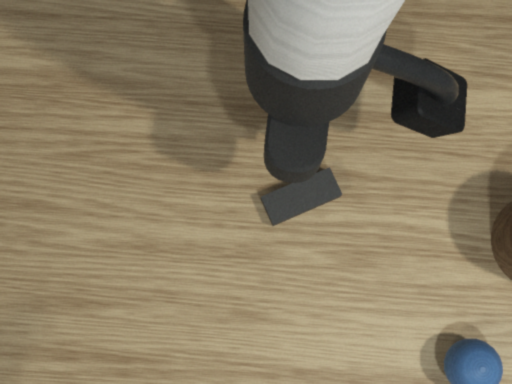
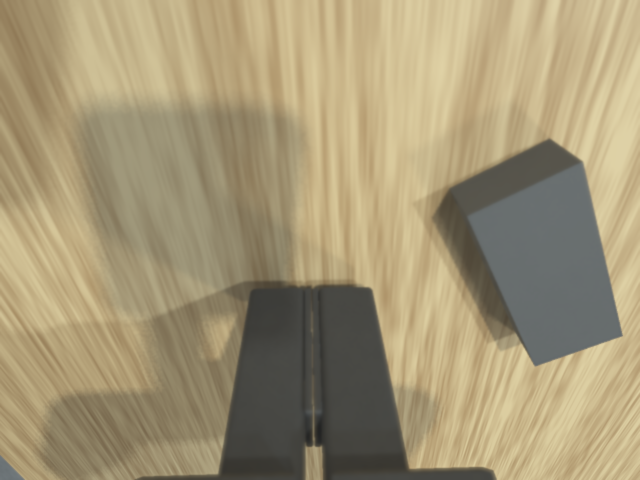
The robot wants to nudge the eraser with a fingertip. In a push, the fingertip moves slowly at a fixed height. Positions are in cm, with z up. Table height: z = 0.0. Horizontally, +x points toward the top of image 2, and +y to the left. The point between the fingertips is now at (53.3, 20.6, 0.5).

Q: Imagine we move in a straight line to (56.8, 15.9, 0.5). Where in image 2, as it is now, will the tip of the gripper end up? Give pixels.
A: (545, 175)

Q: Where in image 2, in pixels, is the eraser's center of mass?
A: (541, 266)

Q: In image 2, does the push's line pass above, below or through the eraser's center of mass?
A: Above it

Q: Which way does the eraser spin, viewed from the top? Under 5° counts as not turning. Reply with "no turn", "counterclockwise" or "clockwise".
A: clockwise
